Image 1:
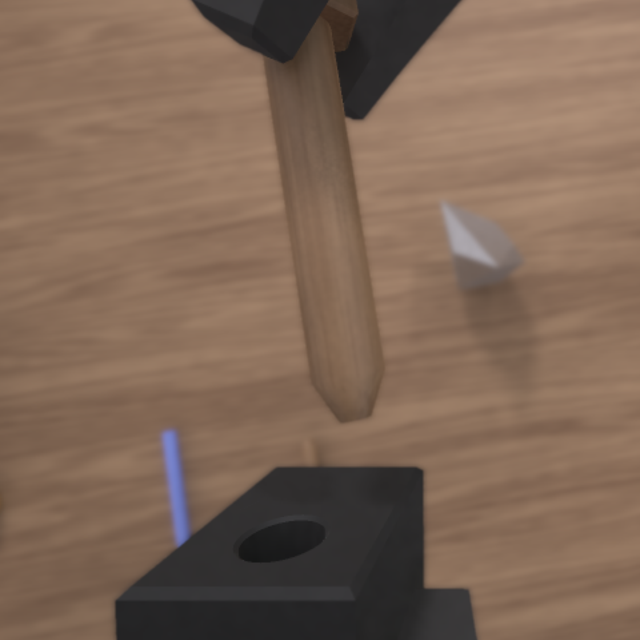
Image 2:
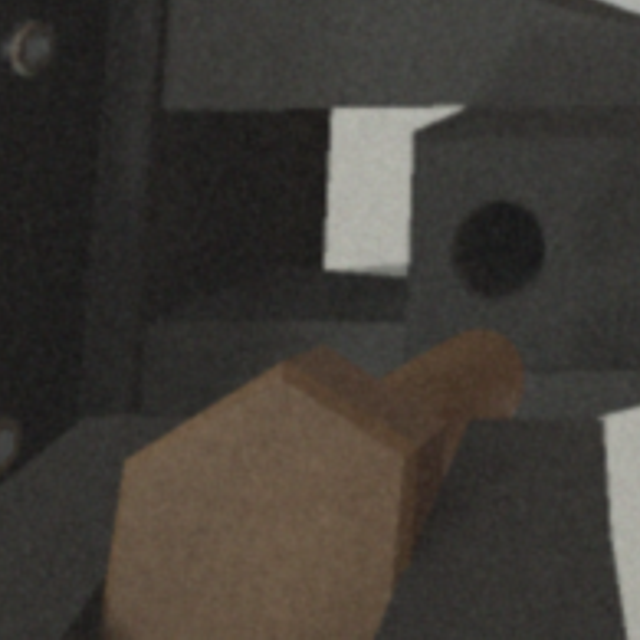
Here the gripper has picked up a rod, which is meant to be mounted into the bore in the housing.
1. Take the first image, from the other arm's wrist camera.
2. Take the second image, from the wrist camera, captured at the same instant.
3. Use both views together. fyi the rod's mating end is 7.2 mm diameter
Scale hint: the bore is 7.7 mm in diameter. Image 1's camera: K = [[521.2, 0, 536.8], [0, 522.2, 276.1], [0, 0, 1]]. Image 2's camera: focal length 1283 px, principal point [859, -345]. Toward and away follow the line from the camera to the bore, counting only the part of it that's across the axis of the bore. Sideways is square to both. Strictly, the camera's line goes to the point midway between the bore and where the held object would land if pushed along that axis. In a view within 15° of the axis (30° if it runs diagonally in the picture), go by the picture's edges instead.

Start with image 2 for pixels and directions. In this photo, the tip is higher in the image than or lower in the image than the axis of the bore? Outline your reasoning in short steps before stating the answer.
Tip at [485, 375], bore at [499, 250]
Gap along the axis ≈ 10.6 mm
Pushed straight in, it lands at [528, 329]
Its miss has a component of 78.4 px toward the bottom of the picture
Scale that way ≈ 12.7 px/mm
Offset = 78.4 / 12.7 = 6.2 mm
Final answer: lower
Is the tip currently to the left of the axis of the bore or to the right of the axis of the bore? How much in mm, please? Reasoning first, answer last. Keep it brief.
Tip at [485, 375], bore at [499, 250]
Gap along the axis ≈ 10.6 mm
Pushed straight in, it lands at [528, 329]
Its miss has a component of 32.6 px right
Scale that way ≈ 11.62 px/mm
Offset = 32.6 / 11.62 = 2.8 mm
Final answer: right, 2.8 mm
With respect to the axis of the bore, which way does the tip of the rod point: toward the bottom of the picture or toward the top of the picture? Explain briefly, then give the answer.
Tip at [485, 375]
30 mm back along its center line: [378, 459]
If it were straight, that would be at [292, 582]
The difference has a component of 118.1 px toward the top of the picture
At about 20.66 px/mm, that's 118.1 / 20.66 = 5.7 mm
Its back end leans asin(5.7 / 30) = 11° that way, so its tip points toward the bottom of the picture
Final answer: down
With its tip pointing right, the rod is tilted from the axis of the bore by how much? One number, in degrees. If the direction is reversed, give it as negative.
-7
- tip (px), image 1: [355, 419]
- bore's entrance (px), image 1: [283, 536]
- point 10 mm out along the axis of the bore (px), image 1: [281, 434]
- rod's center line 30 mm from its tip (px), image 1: [311, 134]
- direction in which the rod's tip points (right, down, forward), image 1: [0.19, 0.98, -0.09]
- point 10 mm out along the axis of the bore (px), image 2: [456, 285]
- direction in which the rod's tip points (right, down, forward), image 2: [-0.08, 0.37, 0.93]
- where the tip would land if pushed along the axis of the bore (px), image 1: [357, 522]
